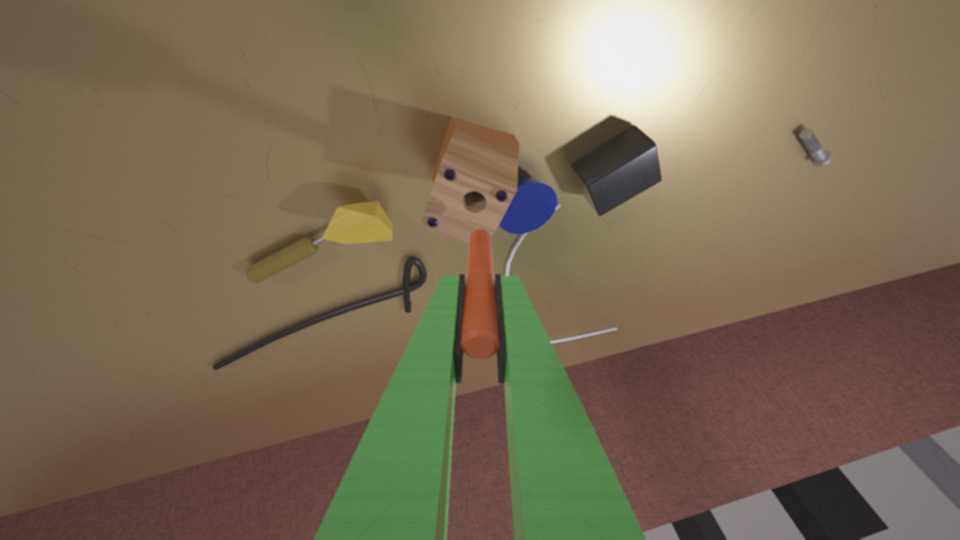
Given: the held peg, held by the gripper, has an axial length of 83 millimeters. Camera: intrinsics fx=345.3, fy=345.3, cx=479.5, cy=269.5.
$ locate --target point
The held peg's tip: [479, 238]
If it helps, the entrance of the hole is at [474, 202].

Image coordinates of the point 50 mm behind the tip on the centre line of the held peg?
[479, 287]
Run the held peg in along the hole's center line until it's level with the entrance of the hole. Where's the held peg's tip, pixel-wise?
[482, 224]
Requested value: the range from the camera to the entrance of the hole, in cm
17.1 cm
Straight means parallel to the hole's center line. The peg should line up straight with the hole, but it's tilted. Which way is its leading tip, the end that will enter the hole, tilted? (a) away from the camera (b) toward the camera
a
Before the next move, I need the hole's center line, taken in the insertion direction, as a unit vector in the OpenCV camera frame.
[0.10, -0.65, 0.75]
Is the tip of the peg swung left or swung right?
It's swung left.
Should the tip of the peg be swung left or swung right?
It should be swung right.
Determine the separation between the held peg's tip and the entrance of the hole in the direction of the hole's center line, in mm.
12 mm
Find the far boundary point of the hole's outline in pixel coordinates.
[472, 212]
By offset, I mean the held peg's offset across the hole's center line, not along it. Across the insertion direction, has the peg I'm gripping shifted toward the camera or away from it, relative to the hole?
It has shifted away from the camera.
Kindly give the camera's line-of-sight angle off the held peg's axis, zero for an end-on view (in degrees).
20 degrees
